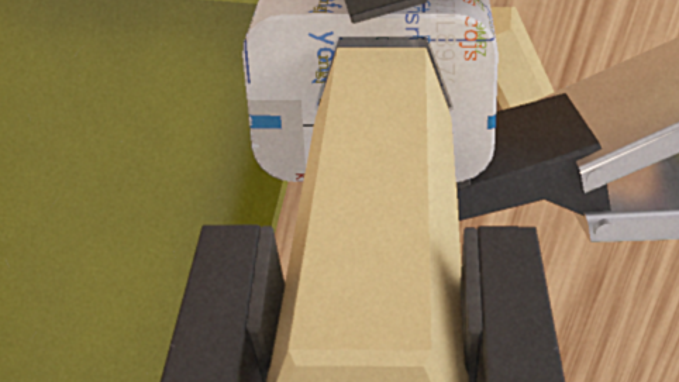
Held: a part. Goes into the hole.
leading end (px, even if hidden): [382, 96]
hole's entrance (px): [383, 89]
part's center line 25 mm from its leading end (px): [377, 176]
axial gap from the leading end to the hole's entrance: 2 mm
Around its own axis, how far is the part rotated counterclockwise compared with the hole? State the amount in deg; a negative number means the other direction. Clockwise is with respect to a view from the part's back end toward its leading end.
0
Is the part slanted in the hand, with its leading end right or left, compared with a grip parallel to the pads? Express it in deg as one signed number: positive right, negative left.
0
